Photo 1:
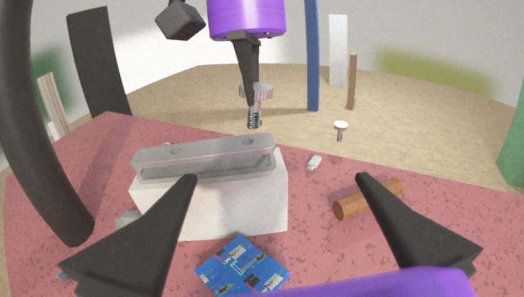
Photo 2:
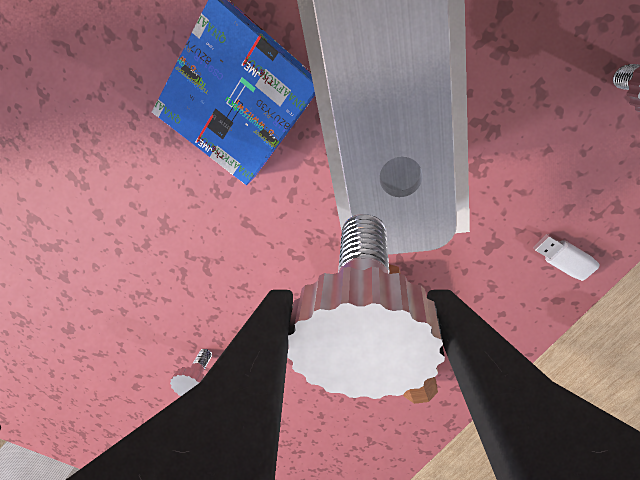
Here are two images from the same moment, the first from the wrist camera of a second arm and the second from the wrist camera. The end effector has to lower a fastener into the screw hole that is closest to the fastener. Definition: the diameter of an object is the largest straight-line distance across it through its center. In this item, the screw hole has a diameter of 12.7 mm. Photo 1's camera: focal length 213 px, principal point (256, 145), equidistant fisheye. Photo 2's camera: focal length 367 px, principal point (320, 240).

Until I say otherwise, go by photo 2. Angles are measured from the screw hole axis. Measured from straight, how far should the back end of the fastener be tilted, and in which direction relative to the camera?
10°, toward the camera
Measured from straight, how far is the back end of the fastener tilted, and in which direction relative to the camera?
10°, away from the camera
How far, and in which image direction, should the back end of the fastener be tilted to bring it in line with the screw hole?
2° to the left
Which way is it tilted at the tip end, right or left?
left
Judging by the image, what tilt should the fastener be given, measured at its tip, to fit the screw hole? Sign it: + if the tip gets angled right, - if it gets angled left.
2°
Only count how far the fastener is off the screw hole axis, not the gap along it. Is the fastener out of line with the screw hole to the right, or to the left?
left
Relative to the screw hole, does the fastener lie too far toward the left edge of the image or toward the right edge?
It lies too far toward the left edge.
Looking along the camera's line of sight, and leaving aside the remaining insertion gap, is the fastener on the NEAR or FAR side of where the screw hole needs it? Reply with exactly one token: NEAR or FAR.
FAR
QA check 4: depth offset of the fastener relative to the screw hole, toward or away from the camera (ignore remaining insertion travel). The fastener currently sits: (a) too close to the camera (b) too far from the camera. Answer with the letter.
b
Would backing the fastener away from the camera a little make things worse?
Yes
